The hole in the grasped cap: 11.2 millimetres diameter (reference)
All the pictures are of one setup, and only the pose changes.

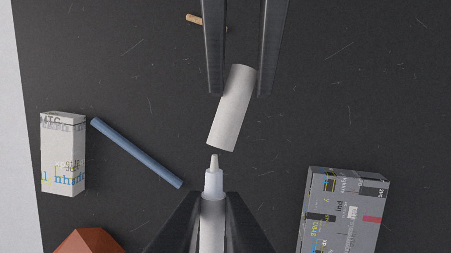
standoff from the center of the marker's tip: 4.0 mm

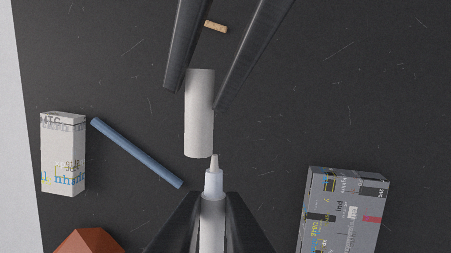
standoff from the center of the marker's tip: 0.1 mm

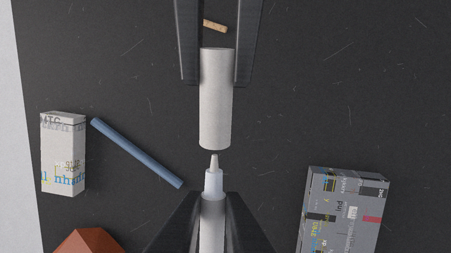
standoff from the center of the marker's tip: 9.0 mm

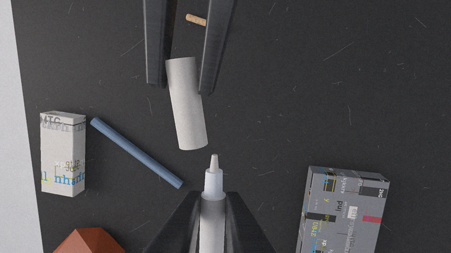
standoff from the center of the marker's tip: 5.1 mm

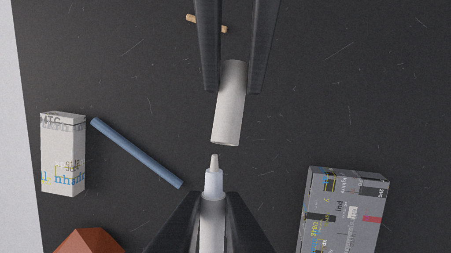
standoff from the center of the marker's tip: 6.2 mm

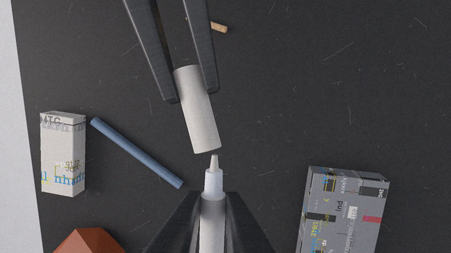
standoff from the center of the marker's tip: 2.5 mm
